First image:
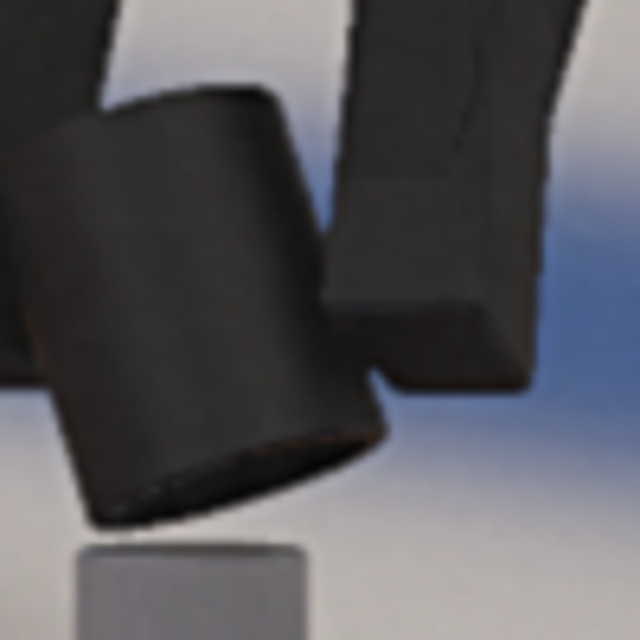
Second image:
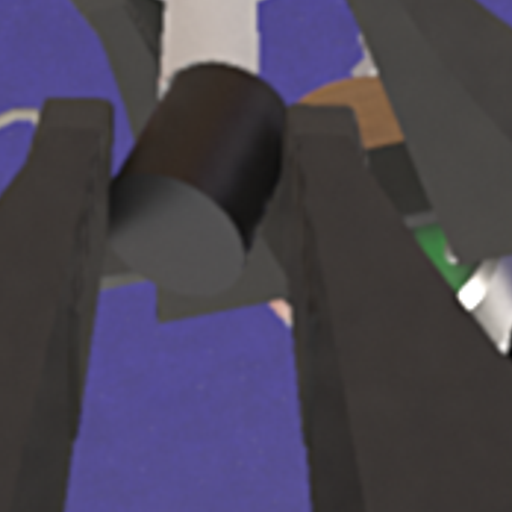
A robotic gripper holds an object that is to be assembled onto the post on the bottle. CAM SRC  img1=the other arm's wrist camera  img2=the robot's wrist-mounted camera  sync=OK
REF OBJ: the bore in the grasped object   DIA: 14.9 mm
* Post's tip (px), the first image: [192, 547]
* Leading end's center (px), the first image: [240, 484]
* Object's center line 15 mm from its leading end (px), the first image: [162, 233]
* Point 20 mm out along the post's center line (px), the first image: [192, 187]
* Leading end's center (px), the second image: [230, 116]
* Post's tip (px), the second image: [209, 95]
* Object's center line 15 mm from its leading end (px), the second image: [187, 201]
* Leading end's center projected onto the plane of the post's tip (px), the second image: [230, 94]
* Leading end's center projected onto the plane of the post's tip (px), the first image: [240, 548]
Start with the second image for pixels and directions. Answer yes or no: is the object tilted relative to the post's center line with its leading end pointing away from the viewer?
Yes
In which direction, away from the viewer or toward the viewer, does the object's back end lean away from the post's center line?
Toward
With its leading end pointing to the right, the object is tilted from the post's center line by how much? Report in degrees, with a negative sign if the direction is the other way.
+20
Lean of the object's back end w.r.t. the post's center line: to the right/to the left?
Left
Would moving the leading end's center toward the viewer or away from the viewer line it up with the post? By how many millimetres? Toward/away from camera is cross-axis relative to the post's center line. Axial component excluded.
0 mm
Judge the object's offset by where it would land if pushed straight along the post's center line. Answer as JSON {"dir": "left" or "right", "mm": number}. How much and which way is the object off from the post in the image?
{"dir": "right", "mm": 3}
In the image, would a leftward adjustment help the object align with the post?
Yes
